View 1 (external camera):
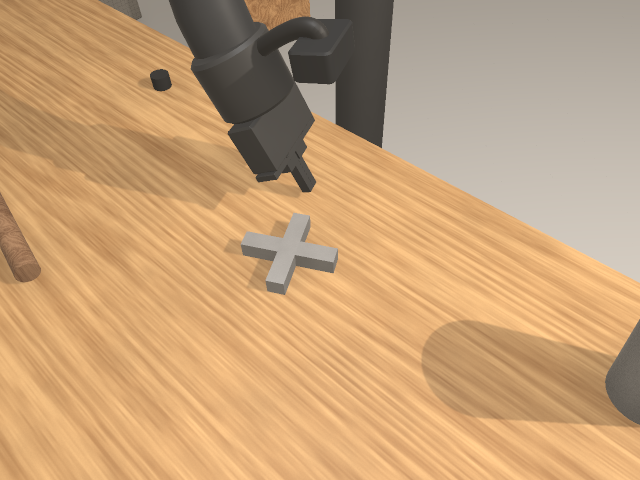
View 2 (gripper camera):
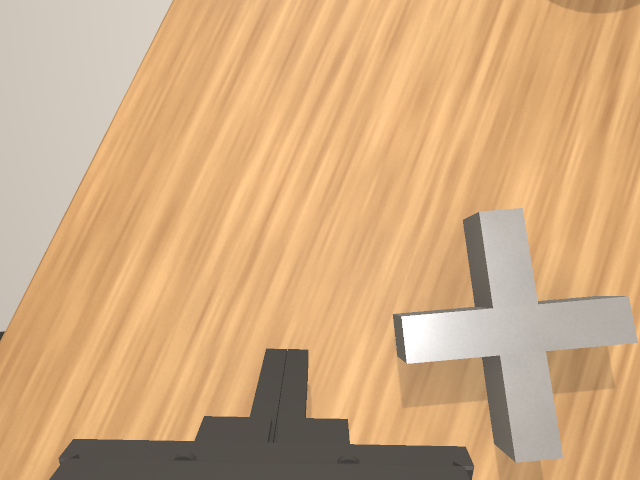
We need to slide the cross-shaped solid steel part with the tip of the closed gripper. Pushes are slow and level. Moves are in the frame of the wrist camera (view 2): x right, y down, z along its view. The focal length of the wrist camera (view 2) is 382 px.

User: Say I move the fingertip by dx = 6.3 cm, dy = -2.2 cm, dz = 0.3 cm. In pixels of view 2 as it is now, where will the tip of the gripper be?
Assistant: (468, 291)

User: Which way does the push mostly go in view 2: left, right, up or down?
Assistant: right

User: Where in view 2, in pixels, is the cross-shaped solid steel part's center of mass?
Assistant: (508, 327)

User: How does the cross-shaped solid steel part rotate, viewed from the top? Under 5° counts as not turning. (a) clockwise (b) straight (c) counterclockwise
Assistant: a
